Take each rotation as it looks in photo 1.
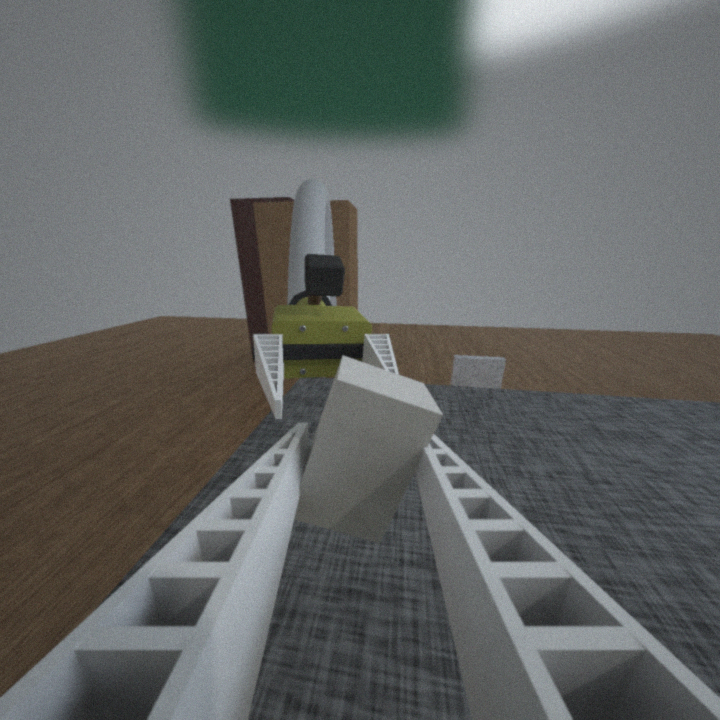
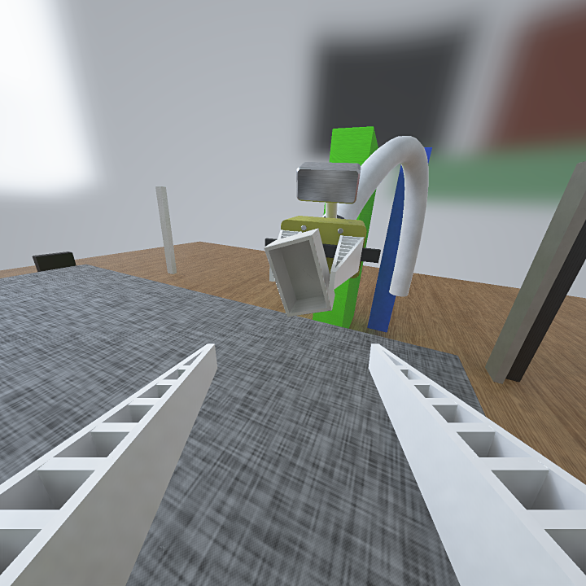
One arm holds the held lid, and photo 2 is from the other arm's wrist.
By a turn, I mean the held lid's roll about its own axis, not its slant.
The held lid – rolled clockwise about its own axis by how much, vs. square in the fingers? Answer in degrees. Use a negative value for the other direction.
20
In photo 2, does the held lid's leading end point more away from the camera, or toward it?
Toward
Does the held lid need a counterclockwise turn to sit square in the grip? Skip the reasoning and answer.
Yes
